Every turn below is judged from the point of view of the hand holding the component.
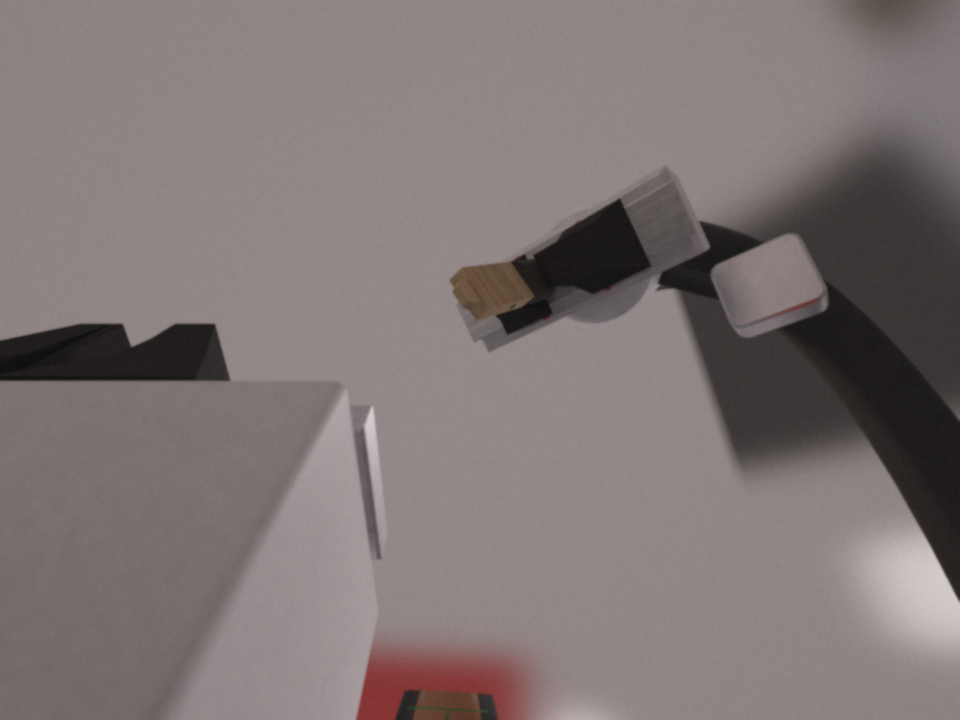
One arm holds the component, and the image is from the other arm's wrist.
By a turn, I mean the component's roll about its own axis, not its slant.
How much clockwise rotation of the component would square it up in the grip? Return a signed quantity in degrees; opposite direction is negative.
-11

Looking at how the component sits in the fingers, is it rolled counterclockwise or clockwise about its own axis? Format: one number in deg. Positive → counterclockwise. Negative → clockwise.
-11
